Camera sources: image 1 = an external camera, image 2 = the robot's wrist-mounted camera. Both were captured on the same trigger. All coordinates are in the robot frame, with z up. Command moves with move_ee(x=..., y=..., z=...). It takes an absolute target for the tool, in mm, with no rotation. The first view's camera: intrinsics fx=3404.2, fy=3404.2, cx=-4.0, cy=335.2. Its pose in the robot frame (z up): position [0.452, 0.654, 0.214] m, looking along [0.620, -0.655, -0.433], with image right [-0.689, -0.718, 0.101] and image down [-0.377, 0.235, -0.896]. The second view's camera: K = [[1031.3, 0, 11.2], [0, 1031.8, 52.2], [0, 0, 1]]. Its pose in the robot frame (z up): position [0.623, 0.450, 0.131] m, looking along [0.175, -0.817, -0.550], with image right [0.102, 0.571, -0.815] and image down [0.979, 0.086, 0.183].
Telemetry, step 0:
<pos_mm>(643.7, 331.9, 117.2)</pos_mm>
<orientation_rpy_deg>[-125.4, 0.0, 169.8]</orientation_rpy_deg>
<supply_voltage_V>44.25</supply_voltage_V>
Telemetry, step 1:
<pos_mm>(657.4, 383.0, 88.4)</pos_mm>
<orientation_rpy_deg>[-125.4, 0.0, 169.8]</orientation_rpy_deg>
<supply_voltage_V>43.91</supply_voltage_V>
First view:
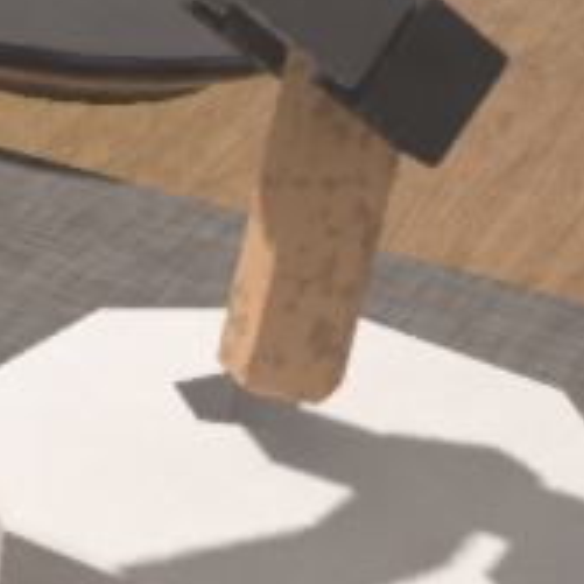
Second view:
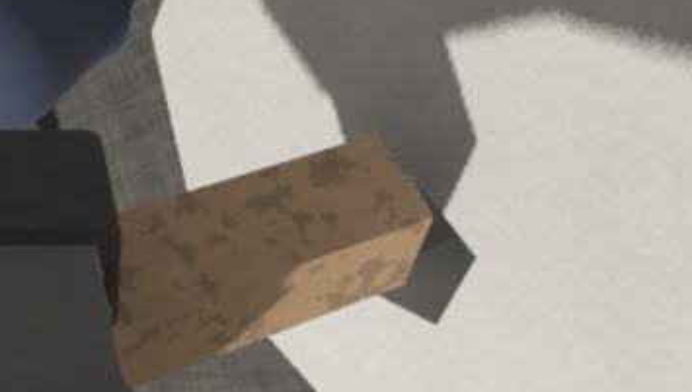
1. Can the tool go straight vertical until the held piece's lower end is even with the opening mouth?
move_ee(x=657.4, y=383.0, z=83.6)
